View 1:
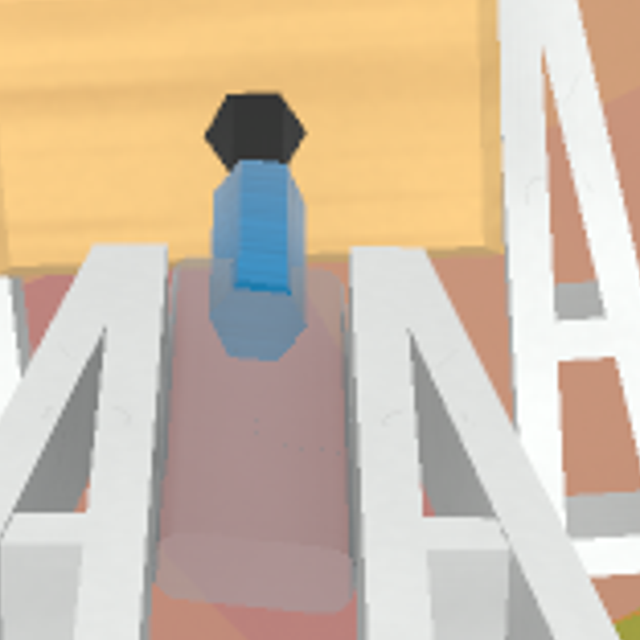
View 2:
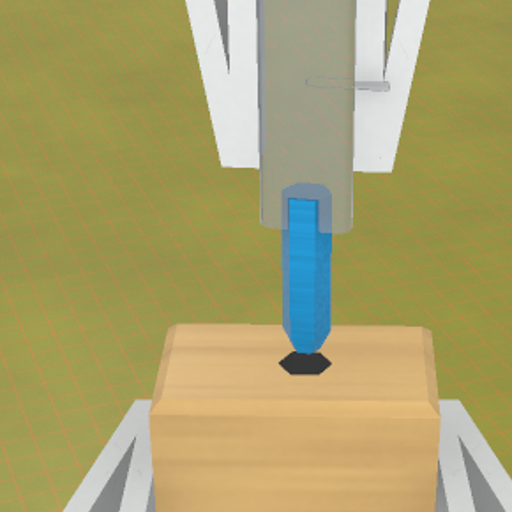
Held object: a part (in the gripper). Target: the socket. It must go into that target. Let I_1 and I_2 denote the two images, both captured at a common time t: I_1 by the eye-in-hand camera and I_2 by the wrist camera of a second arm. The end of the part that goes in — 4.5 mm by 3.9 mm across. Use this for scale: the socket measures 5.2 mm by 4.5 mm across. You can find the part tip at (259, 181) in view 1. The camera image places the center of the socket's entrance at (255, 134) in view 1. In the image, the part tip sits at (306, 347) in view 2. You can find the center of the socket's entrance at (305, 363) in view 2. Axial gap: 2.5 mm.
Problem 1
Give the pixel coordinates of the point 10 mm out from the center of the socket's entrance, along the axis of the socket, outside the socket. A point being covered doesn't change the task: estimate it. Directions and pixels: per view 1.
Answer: (253, 219)

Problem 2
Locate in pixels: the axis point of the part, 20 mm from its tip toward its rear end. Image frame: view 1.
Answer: (257, 369)

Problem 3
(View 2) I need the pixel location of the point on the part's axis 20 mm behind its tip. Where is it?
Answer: (306, 139)

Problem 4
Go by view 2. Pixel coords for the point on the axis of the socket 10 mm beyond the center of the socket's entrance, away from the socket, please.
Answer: (305, 266)

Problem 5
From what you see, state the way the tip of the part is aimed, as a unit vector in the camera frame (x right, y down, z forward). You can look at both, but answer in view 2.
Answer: [0.00, 0.84, 0.54]

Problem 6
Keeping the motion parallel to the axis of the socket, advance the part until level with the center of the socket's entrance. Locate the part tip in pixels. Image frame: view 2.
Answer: (306, 371)

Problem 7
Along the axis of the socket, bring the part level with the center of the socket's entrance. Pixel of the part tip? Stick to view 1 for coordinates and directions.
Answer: (259, 160)

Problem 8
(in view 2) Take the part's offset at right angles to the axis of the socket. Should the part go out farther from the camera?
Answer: Yes

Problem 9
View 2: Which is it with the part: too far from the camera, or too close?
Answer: Too close to the camera, 1 mm.

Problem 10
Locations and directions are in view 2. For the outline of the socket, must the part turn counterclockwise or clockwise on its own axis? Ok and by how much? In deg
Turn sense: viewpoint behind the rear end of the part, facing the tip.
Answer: 10.1 degrees counterclockwise

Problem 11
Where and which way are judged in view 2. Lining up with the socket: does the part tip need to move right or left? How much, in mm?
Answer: 0 mm

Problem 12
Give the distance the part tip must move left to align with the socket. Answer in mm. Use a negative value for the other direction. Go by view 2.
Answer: 0

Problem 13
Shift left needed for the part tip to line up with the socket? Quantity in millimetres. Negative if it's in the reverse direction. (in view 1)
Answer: 0
